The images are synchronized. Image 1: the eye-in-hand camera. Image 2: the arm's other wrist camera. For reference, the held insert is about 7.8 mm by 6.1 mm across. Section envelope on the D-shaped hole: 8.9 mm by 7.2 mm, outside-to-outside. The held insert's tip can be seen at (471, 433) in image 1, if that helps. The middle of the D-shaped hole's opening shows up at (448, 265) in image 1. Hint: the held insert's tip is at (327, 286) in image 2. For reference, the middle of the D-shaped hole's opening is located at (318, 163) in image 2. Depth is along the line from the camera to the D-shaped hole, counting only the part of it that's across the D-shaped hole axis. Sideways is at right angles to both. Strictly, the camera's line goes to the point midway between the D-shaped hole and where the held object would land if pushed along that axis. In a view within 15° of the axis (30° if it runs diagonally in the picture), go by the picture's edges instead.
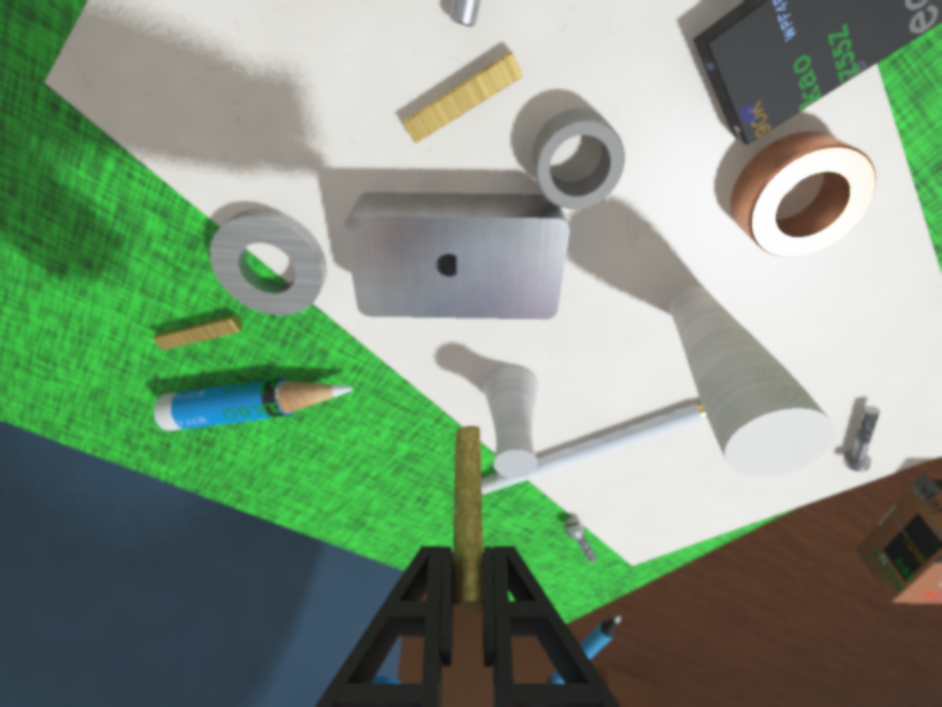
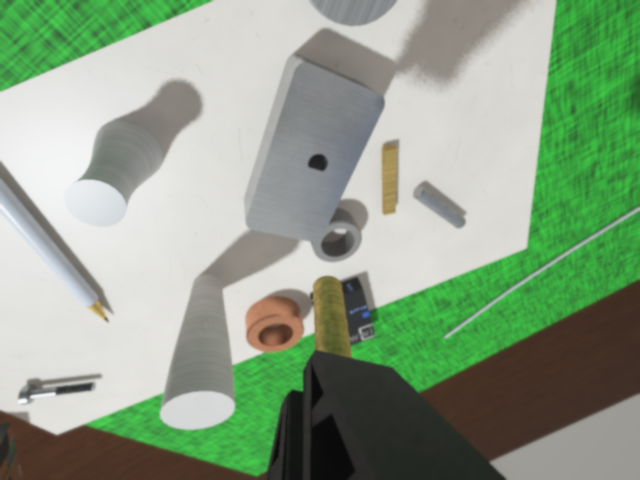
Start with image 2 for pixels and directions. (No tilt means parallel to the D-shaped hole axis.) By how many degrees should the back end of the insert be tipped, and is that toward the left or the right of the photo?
9°, toward the right.

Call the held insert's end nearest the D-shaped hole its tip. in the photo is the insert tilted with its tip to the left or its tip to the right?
right

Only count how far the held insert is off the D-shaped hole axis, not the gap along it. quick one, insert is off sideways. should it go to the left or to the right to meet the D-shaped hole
to the right

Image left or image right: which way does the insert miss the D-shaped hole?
Image left

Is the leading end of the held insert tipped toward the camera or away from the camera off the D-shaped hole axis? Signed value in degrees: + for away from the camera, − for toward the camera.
6

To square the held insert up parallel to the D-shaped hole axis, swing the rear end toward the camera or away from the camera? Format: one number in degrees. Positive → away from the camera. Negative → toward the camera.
6
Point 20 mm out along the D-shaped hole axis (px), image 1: (445, 295)
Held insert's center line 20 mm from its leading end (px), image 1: (471, 511)
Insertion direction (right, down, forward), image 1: [0.03, -0.62, 0.79]
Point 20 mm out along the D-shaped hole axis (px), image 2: (329, 184)
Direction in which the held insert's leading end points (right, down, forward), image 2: [-0.04, -0.56, 0.83]
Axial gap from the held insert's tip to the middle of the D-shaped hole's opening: 68.7 mm
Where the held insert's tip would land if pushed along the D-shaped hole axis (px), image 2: (289, 176)
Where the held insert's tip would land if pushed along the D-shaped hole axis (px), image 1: (475, 290)

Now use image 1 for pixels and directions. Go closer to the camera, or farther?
Closer.

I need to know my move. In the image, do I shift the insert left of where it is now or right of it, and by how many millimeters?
Left of it, 9.9 mm
